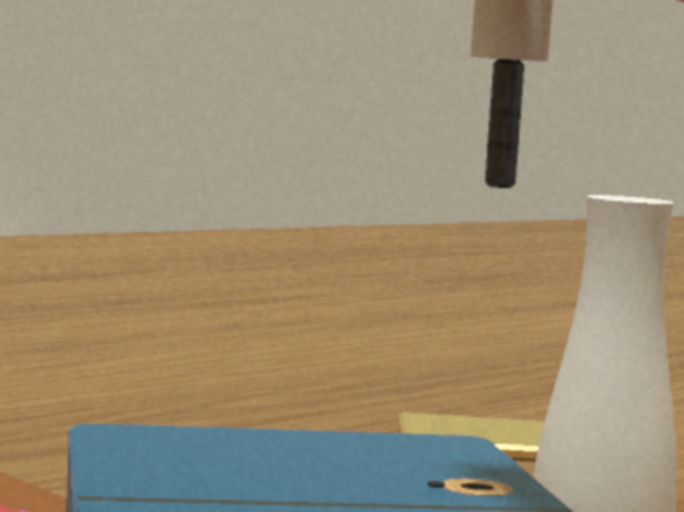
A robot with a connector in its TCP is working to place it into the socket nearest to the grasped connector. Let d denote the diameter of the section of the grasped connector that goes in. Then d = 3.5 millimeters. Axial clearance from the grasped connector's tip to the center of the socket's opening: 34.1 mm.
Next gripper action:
It's lined up and straight, so slide it straight in.
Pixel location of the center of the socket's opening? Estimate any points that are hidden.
(477, 487)
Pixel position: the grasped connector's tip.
(499, 187)
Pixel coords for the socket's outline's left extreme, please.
(460, 485)
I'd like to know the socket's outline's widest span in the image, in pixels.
34
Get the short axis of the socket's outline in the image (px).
7
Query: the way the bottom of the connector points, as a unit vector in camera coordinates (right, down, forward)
[-0.06, 0.98, 0.18]
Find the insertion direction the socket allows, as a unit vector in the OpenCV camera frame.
[-0.07, 0.98, 0.18]
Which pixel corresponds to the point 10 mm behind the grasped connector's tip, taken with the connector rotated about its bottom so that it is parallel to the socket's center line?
(507, 96)
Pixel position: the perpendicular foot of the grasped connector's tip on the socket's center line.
(500, 187)
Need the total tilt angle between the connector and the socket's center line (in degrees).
0
